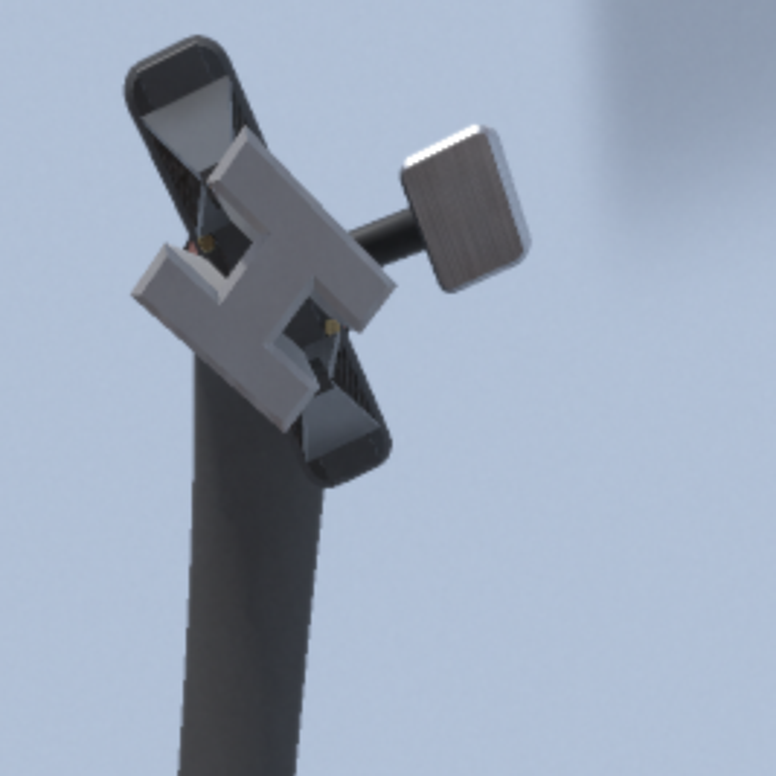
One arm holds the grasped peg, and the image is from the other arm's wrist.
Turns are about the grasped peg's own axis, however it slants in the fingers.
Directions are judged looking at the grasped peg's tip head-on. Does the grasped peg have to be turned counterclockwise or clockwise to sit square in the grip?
Clockwise
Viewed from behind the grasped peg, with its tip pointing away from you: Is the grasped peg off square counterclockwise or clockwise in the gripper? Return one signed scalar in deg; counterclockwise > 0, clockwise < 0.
-25
